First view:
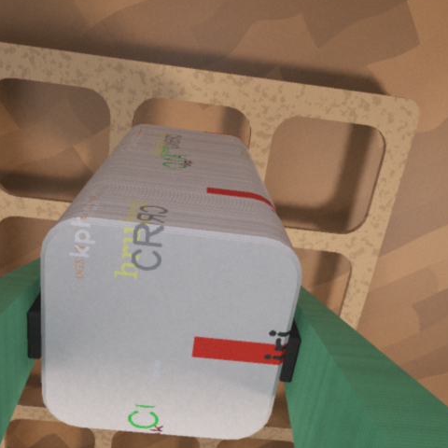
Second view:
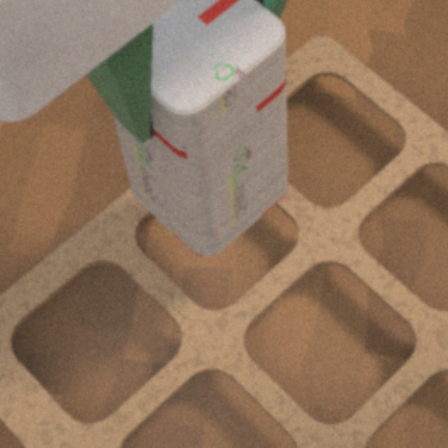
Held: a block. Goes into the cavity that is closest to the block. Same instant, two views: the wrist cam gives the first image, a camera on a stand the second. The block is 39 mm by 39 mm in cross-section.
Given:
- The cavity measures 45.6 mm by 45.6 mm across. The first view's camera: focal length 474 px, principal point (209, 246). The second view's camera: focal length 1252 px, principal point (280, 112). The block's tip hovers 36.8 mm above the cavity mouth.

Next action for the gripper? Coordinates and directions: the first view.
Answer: It's lined up and straight, so slide it straight in.

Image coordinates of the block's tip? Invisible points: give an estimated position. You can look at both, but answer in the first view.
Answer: (182, 190)

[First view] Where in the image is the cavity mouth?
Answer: (188, 161)

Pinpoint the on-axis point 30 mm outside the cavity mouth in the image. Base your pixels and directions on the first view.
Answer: (186, 182)

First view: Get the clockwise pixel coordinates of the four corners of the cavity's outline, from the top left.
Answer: (134, 93), (255, 110), (236, 222), (126, 209)

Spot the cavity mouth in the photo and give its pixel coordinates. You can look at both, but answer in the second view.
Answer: (217, 233)

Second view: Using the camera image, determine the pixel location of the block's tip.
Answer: (209, 186)

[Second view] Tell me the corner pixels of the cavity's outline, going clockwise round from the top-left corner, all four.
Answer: (123, 233), (220, 151), (311, 233), (213, 322)

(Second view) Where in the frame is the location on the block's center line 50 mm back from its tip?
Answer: (198, 102)

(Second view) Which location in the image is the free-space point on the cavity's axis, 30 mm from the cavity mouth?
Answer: (211, 192)

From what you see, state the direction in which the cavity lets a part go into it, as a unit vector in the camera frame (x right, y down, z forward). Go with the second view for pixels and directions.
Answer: [0.01, 0.52, 0.85]

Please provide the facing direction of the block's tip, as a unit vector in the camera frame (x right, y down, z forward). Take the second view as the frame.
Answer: [0.01, 0.52, 0.85]

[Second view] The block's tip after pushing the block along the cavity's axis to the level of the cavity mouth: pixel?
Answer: (216, 237)

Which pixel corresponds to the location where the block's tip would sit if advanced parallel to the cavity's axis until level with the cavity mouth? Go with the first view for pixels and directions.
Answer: (185, 163)
